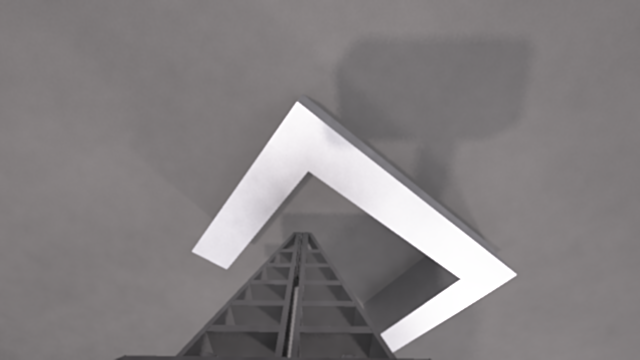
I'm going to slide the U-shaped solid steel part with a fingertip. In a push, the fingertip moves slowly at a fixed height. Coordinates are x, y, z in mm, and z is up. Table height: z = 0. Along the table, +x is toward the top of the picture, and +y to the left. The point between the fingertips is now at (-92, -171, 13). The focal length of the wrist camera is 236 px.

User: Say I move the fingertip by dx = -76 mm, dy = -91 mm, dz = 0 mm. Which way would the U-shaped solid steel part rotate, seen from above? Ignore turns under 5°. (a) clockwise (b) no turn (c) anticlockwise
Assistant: c

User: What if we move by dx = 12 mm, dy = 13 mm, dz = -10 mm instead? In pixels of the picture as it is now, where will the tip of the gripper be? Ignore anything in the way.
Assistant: (279, 208)

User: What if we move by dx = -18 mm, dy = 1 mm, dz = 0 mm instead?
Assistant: (302, 261)
